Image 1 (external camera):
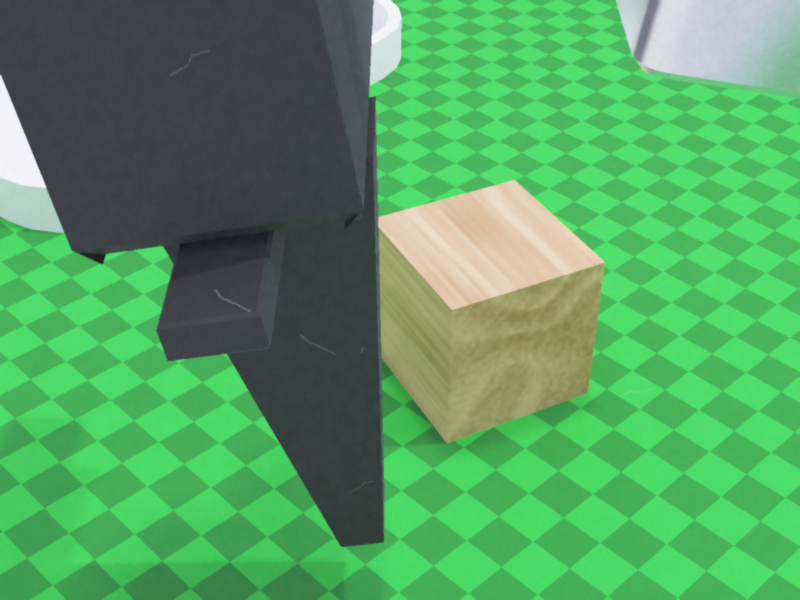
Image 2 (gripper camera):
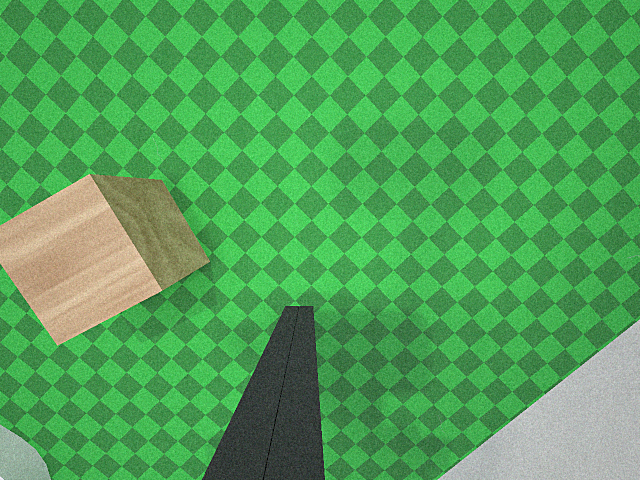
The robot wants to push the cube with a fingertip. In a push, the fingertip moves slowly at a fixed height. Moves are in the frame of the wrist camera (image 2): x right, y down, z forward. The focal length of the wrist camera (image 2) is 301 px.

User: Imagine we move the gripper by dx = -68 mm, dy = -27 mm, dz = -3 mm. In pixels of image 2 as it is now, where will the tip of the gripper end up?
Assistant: [125, 245]

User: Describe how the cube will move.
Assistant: It slides, and turns counterclockwise by about 15° (seen from above).
